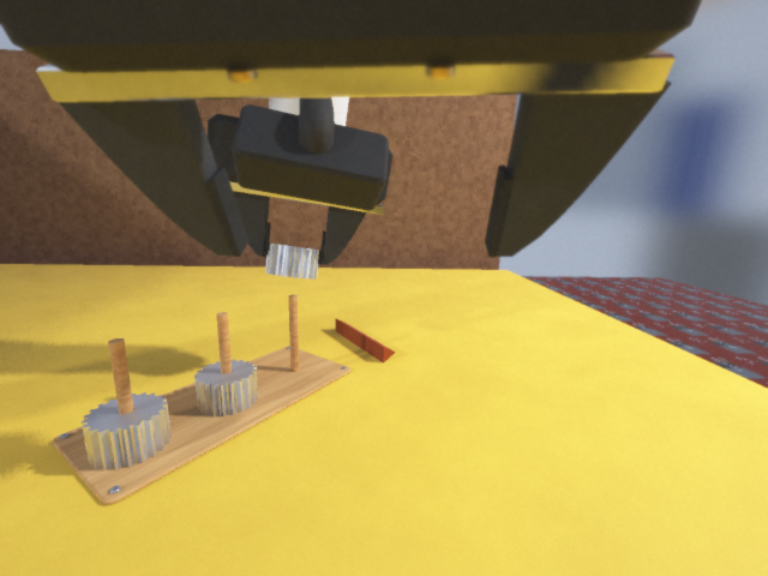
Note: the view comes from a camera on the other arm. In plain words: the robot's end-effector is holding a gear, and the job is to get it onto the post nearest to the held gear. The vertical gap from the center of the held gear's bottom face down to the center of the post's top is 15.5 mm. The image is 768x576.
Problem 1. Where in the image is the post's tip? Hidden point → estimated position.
[292, 295]

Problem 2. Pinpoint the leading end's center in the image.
[291, 275]

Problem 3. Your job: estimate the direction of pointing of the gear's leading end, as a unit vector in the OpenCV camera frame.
[-0.14, 0.99, 0.08]

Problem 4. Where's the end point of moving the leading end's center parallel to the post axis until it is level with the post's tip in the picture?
[292, 296]

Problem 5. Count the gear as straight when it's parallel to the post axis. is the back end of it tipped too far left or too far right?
right

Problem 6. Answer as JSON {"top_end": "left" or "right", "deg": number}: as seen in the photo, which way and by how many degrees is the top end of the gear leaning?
{"top_end": "right", "deg": 8}

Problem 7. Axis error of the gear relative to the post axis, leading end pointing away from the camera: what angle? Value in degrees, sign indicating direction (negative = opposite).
-8

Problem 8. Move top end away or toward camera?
toward

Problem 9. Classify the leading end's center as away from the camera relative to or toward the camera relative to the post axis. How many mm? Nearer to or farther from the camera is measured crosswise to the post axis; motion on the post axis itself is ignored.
Can't tell exactly from this view: probably between 11.0 mm toward and 4.0 mm away. A closer look or another angle would help.
